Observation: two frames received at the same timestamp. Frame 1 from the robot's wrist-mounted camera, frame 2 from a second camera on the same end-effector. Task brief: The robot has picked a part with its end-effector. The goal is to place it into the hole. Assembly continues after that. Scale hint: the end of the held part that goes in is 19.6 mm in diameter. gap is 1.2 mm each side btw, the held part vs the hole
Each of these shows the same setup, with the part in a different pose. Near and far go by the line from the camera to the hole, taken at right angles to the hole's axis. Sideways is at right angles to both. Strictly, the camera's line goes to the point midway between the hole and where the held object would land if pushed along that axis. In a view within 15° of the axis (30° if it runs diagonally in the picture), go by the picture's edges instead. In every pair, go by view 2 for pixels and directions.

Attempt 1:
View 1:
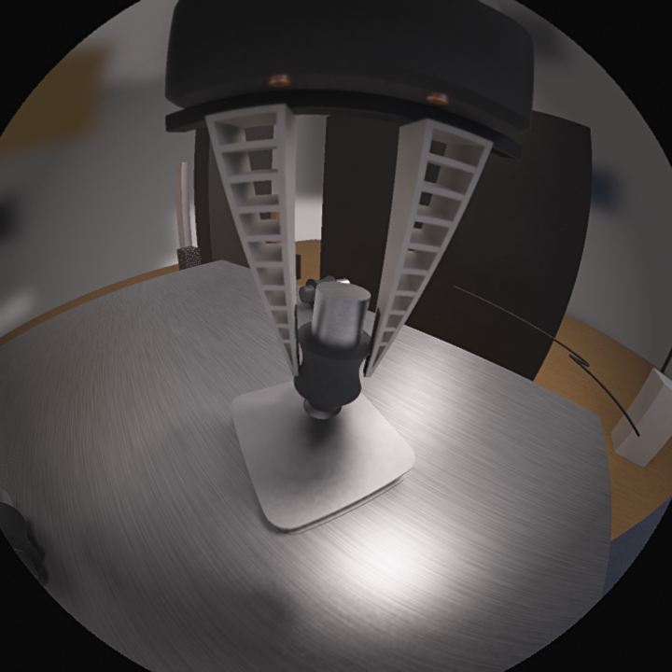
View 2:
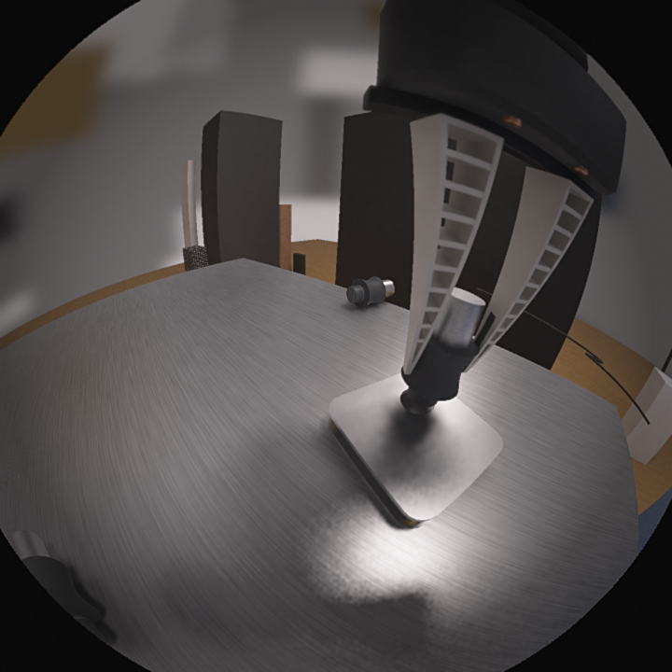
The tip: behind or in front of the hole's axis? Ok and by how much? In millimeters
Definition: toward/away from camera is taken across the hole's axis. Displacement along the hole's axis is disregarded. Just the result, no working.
in front, 0.8 mm

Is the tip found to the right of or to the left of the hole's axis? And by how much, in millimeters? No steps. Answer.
right, 1.6 mm

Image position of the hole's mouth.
(417, 400)

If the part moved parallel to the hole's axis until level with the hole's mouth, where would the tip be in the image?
(419, 402)

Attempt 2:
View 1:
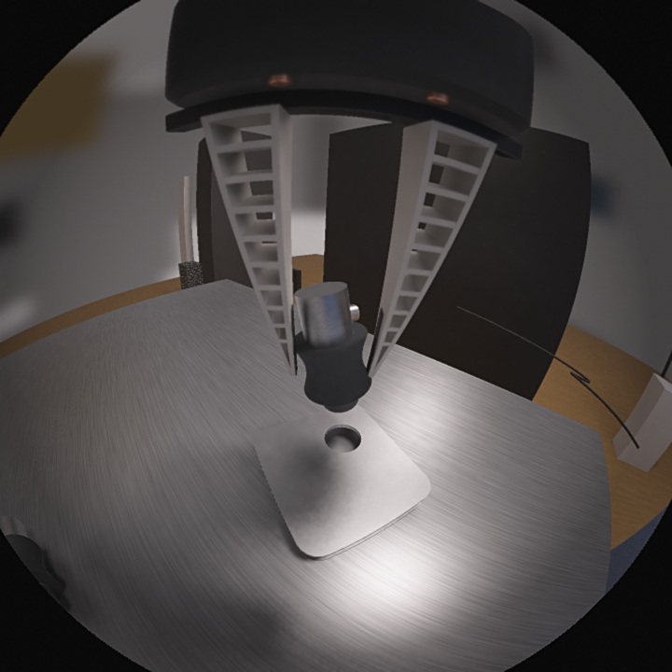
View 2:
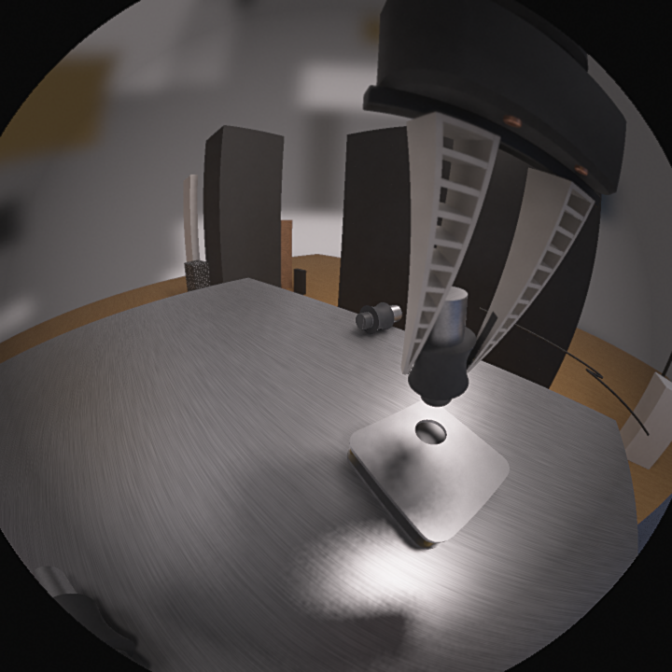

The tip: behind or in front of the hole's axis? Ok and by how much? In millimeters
behind, 2.7 mm

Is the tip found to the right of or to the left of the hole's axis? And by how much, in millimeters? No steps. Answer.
left, 5.8 mm

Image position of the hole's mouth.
(431, 431)

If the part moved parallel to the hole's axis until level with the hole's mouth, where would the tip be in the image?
(424, 425)

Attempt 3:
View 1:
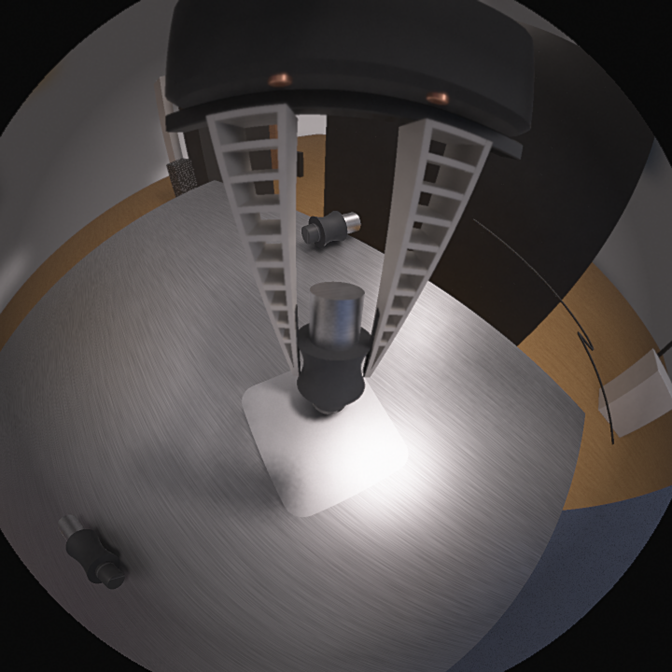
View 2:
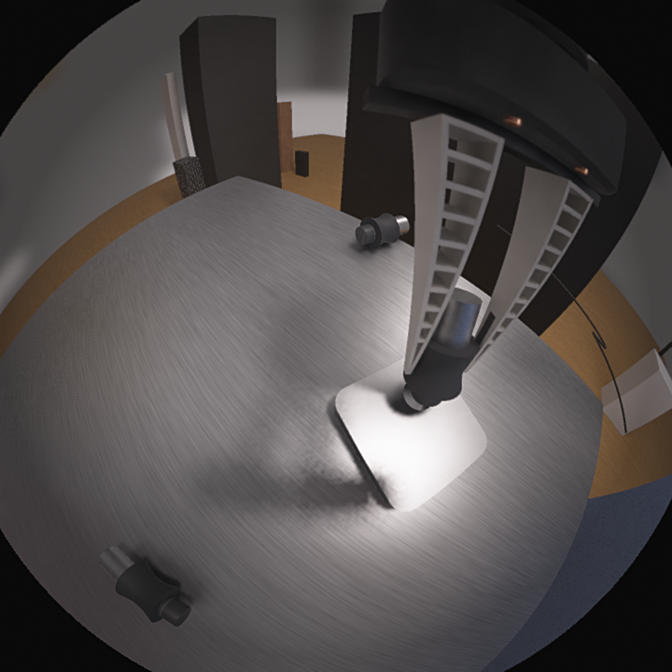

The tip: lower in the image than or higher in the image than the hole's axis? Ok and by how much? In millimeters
lower, 4.8 mm

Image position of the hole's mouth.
(419, 393)

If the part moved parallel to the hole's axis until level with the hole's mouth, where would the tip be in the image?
(420, 400)

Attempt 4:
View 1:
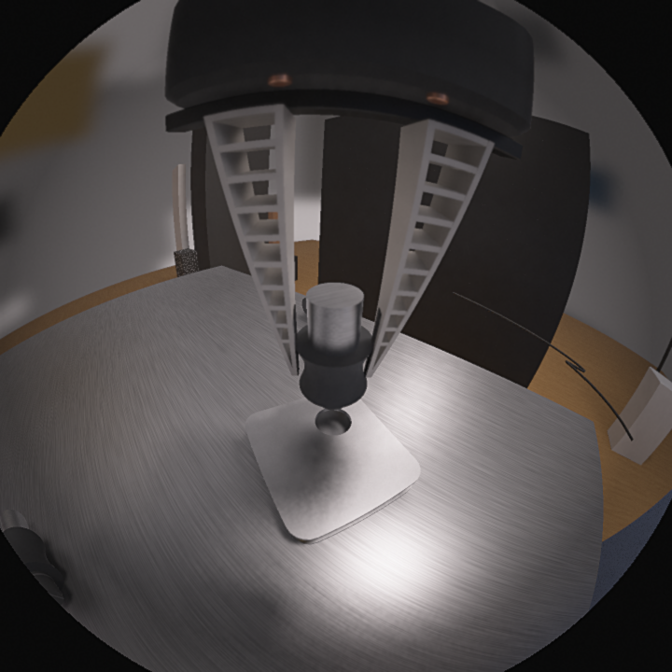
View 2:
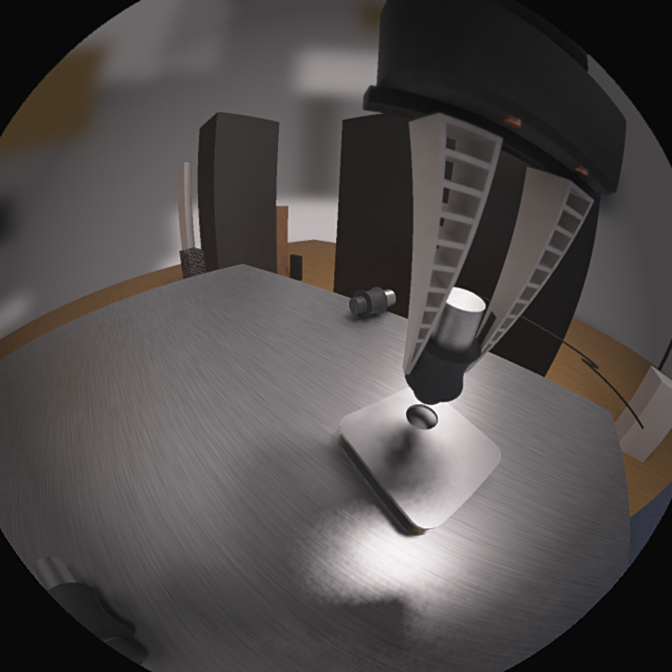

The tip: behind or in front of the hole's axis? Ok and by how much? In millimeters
behind, 1.2 mm

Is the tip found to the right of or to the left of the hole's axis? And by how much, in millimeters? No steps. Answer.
left, 2.3 mm

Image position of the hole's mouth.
(422, 416)

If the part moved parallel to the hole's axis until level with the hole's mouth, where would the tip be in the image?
(419, 413)

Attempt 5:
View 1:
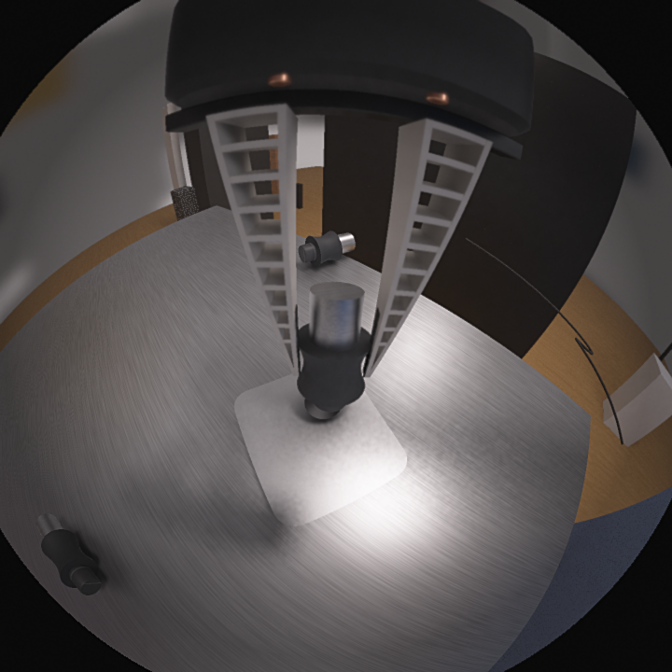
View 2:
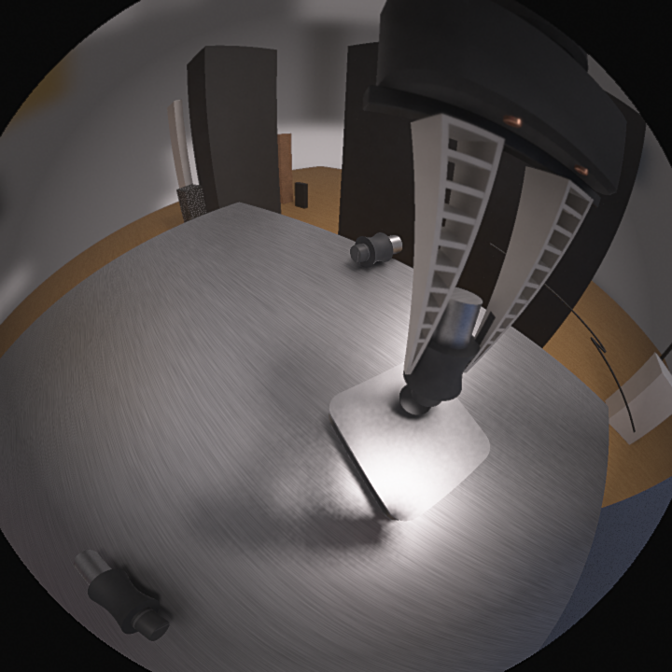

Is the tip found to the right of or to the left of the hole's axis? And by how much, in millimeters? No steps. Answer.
right, 3.9 mm

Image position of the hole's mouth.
(416, 398)

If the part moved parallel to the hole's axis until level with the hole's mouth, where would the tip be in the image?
(422, 401)
